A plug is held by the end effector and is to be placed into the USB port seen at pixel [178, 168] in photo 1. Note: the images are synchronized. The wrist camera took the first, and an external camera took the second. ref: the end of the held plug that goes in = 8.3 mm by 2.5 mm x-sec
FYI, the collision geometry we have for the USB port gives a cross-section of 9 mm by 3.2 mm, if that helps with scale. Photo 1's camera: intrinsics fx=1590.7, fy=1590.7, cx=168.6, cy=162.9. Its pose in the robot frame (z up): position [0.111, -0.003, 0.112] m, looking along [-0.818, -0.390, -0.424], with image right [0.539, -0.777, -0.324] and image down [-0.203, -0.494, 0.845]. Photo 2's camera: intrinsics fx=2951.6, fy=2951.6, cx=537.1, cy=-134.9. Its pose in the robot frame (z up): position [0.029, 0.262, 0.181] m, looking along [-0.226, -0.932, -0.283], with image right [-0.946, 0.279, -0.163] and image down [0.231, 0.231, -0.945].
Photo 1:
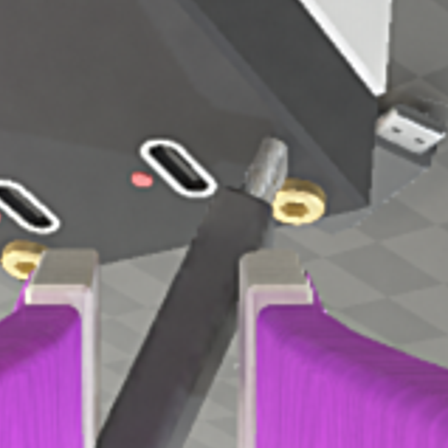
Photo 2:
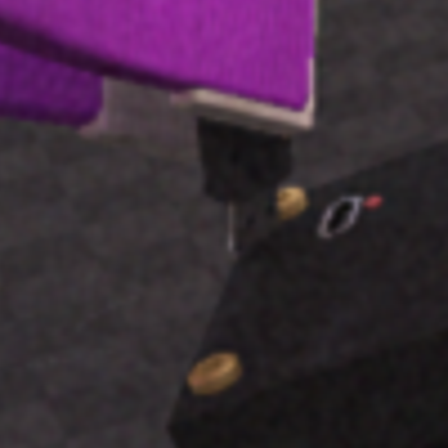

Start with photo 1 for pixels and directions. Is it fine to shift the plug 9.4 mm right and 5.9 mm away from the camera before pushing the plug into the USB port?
No. That move goes the wrong way. Swing the plug's back end 17° right and 10° toward the camera, pivoting on its tip. Turn it 32° counterclockwise, as seen from its back end. Move the plug 9.4 mm left and 5.9 mm away from the camera. Then push it straight in.
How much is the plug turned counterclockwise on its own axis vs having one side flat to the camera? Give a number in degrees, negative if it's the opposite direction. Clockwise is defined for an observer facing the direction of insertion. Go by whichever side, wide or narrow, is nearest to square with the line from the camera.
10
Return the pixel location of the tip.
[276, 155]
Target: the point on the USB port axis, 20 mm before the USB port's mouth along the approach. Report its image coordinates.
[151, 343]
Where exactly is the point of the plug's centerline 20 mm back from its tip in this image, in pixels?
[191, 334]
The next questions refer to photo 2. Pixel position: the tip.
[255, 237]
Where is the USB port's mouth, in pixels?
[340, 216]
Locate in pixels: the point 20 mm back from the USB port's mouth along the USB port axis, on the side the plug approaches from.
[272, 71]
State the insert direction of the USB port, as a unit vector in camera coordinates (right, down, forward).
[0.39, 0.89, 0.25]
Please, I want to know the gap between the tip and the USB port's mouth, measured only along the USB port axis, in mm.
0.9
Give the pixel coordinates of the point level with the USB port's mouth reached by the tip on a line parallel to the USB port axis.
[258, 244]
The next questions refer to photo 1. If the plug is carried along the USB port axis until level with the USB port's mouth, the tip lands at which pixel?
[277, 147]
